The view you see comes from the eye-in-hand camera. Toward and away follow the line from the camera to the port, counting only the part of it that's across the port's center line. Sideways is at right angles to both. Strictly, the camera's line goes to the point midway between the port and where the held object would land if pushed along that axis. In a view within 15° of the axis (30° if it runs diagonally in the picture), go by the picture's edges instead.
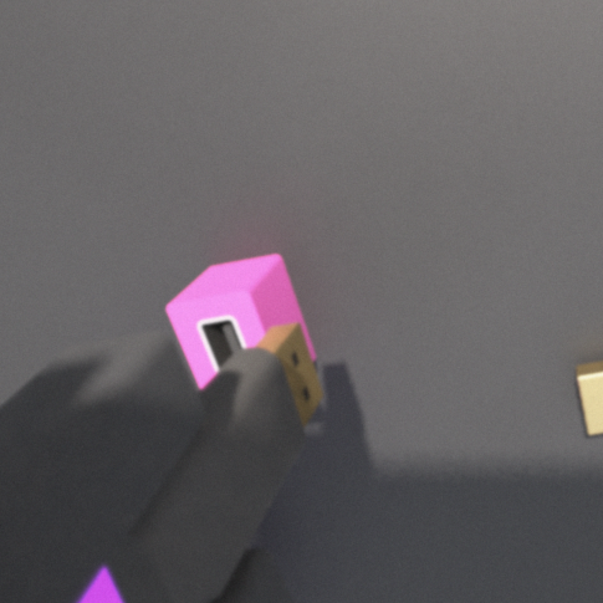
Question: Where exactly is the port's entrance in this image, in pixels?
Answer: [230, 357]
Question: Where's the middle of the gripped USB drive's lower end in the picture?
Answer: [297, 361]
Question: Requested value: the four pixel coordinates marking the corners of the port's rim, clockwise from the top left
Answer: [199, 324], [231, 318], [259, 389], [228, 394]
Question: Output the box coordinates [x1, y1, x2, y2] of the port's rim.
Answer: [199, 318, 259, 394]
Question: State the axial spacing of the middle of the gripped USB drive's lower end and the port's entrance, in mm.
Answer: 6.3
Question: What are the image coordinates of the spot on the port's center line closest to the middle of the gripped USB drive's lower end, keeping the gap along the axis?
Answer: [214, 377]
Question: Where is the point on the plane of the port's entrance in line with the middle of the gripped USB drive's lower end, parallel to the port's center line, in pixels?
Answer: [309, 341]
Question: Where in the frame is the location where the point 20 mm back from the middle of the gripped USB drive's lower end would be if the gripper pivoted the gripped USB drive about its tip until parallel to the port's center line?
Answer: [248, 443]
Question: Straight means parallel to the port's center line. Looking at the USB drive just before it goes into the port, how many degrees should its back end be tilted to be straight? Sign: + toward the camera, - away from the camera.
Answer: -2.7°
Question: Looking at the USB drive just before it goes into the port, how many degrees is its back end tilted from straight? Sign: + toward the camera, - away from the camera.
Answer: +2.7°
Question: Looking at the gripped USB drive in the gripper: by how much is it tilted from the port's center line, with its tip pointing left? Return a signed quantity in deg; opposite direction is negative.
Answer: -2.7
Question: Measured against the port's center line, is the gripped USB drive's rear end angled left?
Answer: Yes
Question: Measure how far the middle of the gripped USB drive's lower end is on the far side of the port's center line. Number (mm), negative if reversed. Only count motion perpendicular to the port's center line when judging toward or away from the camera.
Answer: -9.8
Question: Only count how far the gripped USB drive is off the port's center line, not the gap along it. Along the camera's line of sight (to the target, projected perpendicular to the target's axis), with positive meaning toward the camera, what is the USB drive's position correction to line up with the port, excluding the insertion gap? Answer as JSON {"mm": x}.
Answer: {"mm": -9.8}
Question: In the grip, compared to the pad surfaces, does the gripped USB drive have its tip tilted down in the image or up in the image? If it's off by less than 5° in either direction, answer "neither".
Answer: Down
